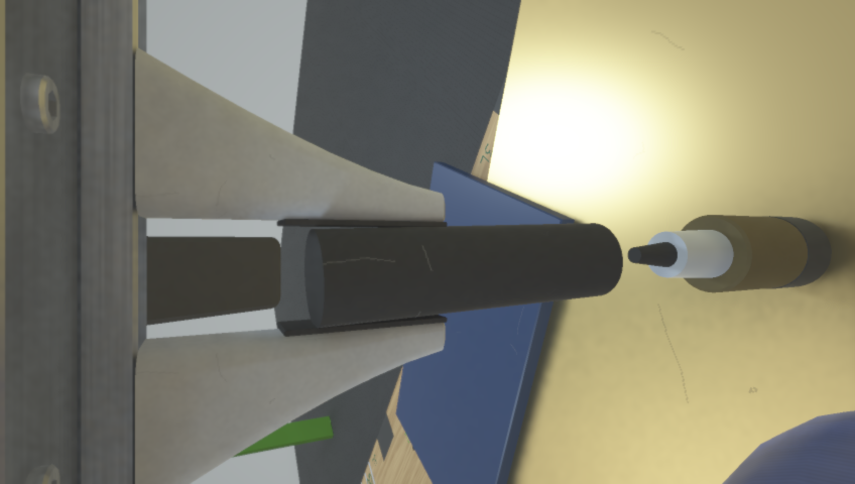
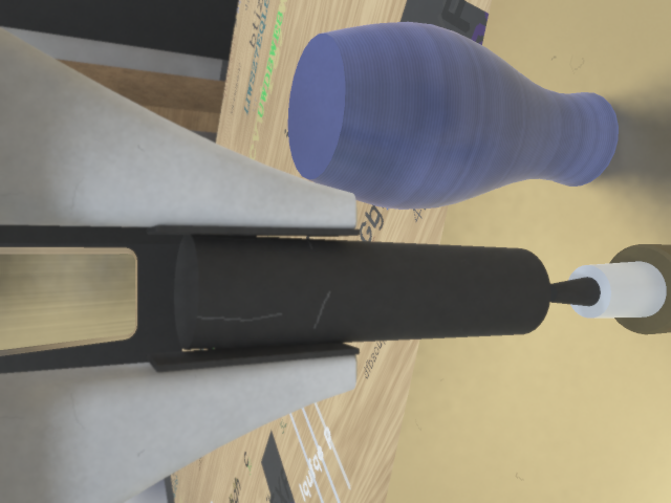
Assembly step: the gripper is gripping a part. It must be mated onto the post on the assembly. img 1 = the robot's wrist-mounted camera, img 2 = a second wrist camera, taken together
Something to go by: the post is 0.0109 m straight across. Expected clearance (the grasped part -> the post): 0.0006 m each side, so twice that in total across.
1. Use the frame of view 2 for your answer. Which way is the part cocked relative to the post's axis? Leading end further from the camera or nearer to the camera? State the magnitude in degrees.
further, 1°

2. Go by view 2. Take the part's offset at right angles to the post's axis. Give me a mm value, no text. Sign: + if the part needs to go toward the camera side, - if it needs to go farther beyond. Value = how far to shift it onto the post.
-1.8

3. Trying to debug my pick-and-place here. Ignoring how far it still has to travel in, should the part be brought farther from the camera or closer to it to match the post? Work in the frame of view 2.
Farther

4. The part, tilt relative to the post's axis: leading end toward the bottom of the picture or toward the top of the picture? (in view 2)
down
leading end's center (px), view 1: [594, 259]
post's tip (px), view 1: [634, 255]
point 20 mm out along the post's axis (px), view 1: [558, 256]
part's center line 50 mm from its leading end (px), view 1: [346, 276]
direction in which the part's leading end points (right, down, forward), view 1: [0.91, -0.03, 0.42]
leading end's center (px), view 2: [518, 291]
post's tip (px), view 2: [549, 293]
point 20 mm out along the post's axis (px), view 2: [459, 297]
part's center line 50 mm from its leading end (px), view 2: [225, 291]
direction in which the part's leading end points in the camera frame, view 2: [0.89, 0.03, 0.45]
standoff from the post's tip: 9.1 mm
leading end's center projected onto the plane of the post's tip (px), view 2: [557, 289]
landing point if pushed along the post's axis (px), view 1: [626, 258]

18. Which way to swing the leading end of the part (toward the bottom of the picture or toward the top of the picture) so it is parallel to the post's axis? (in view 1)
down
